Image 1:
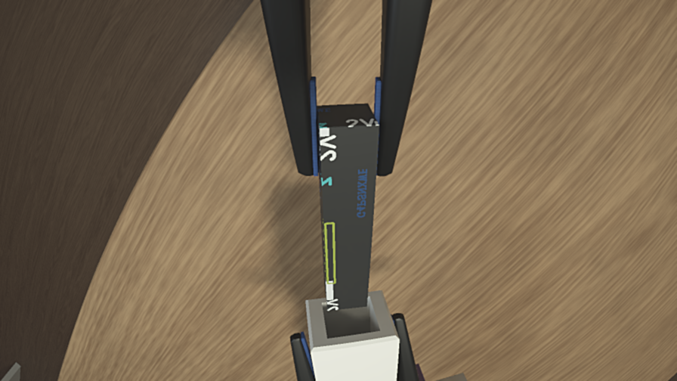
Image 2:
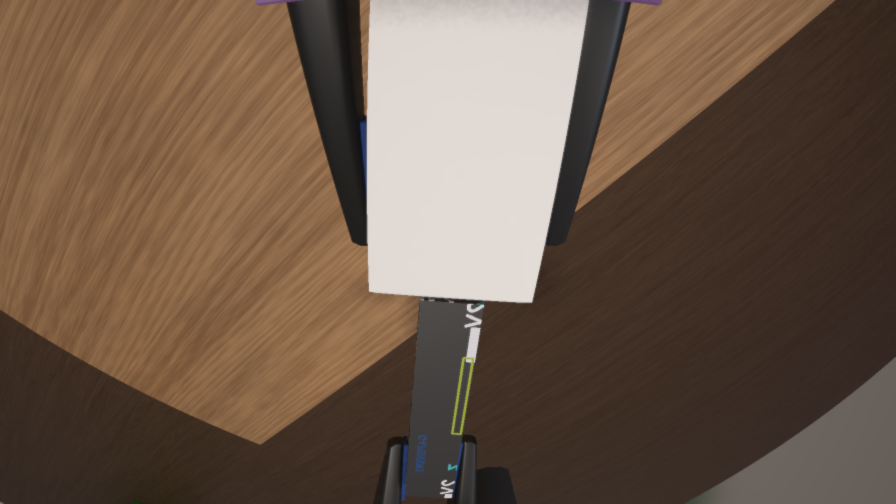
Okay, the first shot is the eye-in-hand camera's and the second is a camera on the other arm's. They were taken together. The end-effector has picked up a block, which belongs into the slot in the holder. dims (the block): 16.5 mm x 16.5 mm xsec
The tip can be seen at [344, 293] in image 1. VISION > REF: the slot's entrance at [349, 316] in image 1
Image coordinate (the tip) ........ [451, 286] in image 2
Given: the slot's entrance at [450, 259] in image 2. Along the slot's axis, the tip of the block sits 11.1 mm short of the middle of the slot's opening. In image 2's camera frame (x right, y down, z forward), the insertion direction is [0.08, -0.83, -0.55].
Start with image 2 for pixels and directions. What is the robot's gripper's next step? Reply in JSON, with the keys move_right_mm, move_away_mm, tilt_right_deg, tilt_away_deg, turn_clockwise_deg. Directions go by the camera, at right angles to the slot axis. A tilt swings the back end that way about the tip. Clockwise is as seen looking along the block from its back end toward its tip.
{"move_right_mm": -1.0, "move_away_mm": -3.3, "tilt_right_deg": 1, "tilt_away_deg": 10, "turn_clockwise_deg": -1}
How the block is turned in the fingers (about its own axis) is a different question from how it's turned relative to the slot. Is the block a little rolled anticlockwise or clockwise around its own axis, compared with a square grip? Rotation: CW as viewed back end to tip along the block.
Anticlockwise
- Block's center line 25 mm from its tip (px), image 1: [345, 253]
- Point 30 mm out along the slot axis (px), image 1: [346, 263]
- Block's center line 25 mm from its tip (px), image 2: [442, 360]
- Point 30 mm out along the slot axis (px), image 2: [442, 344]
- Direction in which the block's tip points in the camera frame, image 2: [0.11, -0.91, -0.39]
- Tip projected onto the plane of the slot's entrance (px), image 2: [454, 253]
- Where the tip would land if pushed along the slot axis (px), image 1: [346, 311]
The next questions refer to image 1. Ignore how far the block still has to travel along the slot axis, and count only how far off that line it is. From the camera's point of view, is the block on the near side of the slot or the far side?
The far side.
